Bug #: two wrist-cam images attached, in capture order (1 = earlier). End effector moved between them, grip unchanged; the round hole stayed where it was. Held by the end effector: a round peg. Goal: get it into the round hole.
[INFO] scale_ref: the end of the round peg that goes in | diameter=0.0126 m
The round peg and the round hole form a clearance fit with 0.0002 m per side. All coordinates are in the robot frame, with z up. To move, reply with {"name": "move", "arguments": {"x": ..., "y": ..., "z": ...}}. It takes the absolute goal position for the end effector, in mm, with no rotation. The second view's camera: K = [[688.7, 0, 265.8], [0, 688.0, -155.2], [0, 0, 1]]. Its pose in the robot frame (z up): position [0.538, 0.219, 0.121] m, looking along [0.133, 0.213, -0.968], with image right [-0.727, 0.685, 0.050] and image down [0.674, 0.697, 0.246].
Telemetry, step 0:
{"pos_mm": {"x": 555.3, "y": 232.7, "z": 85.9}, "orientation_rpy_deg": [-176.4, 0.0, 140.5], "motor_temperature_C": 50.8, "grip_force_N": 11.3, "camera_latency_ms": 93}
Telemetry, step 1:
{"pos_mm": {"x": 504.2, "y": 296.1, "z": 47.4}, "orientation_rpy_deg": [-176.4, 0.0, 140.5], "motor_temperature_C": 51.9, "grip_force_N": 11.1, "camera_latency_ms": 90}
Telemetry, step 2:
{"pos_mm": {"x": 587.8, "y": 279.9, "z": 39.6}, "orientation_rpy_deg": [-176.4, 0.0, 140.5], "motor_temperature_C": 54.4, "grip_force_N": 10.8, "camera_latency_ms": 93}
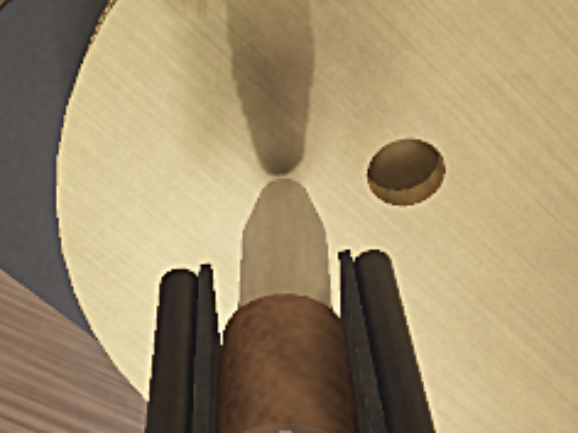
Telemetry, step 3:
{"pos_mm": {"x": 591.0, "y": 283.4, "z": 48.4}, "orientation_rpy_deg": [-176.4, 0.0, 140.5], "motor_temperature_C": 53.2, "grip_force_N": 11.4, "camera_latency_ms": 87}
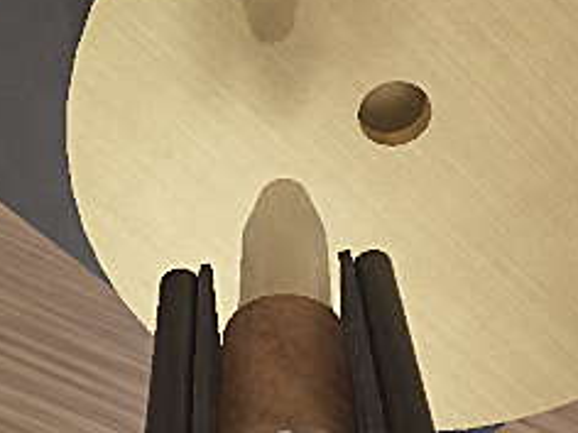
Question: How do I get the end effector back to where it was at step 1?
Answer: {"name": "move", "arguments": {"x": 504.2, "y": 296.1, "z": 47.4}}
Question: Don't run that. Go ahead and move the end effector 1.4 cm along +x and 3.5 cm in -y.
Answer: {"name": "move", "arguments": {"x": 605.0, "y": 248.4, "z": 48.4}}
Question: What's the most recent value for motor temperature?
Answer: 53.2 C
